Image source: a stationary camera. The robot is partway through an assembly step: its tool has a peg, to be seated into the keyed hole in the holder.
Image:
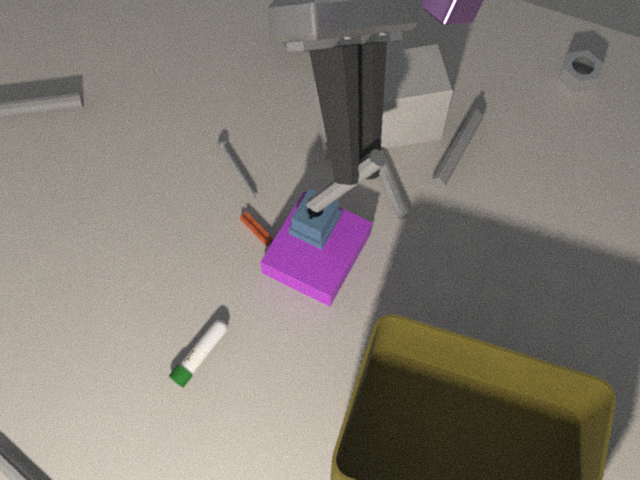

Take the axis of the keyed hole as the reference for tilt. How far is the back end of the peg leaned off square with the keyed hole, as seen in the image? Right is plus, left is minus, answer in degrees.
34°

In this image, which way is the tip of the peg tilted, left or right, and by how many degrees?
Left, 34 degrees

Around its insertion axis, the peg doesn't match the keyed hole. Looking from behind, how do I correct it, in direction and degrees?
Counter-clockwise by 32°

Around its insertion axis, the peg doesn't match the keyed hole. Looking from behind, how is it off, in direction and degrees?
Clockwise by 32°
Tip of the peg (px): [315, 204]
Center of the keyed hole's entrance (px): [315, 210]
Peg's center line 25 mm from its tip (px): [333, 190]
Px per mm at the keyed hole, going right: 1.3
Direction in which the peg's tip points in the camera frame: [-0.56, 0.37, 0.75]
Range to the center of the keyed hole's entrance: 61.9 cm
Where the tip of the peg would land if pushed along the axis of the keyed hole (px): [315, 210]
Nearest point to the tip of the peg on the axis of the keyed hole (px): [315, 203]
